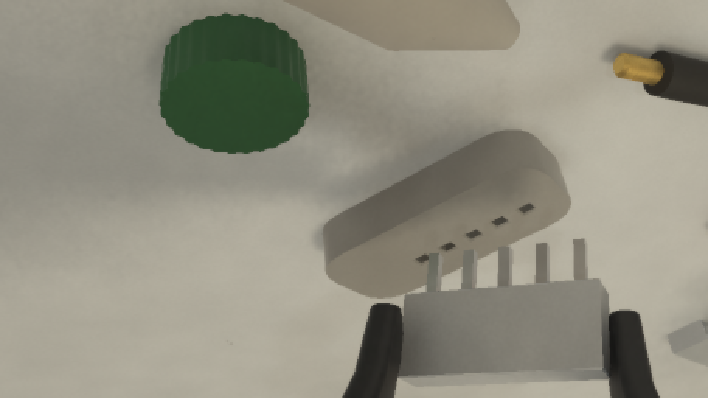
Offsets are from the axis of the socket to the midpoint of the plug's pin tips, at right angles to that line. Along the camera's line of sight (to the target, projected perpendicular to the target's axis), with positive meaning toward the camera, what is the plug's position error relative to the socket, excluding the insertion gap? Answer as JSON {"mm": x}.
{"mm": 28.1}
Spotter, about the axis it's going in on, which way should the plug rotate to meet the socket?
Counterclockwise
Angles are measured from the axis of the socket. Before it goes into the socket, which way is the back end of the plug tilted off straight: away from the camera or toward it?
The back end is tilted 6.0° away from the camera.
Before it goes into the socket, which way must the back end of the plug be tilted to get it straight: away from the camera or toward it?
The back end must be tilted 6.0° toward the camera.
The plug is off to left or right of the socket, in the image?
Right
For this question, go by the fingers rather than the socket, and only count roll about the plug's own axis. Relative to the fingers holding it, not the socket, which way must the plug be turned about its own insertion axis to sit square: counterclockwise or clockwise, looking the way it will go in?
Clockwise
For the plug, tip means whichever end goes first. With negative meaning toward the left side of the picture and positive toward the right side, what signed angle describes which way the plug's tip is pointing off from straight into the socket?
+14.5°
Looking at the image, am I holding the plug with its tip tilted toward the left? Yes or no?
No
